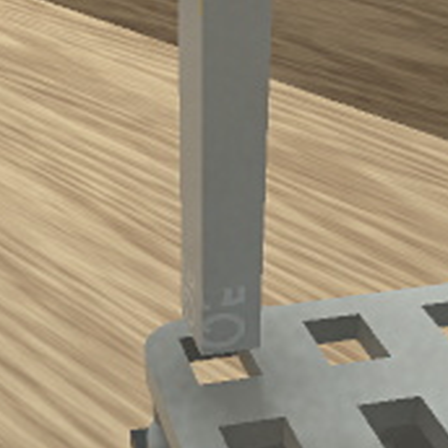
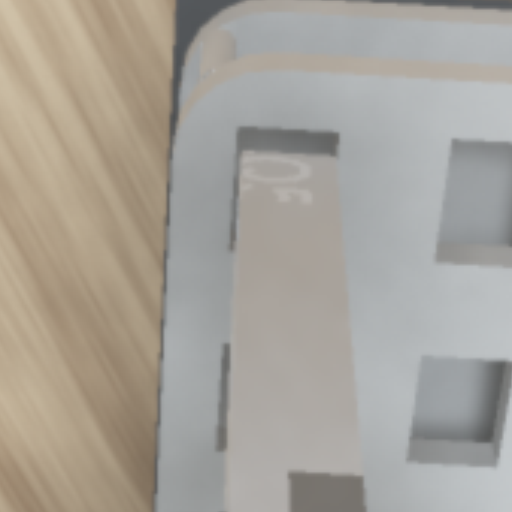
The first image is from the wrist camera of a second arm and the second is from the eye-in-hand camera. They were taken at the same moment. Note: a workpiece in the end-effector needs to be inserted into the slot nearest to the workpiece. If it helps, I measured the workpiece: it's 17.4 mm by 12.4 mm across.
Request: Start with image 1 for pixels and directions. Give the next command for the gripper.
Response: It's lined up and straight, so guide it straight in.
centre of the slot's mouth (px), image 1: (219, 356)
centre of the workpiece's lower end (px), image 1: (219, 330)
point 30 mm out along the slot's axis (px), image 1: (220, 231)
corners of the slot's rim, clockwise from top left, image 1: (178, 338), (238, 329), (262, 375), (199, 384)
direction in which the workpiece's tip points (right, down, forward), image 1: [0.00, 0.83, 0.56]
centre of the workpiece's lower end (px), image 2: (283, 212)
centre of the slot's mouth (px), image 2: (283, 192)
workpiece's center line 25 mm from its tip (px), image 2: (285, 300)
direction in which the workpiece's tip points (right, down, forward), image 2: [0.04, -0.53, 0.85]
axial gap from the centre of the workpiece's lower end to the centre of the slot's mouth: 6.5 mm
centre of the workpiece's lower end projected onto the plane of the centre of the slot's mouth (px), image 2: (283, 192)
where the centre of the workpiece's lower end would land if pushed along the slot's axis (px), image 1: (219, 356)
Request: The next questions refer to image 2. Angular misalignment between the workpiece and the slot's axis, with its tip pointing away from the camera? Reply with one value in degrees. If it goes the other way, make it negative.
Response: 0
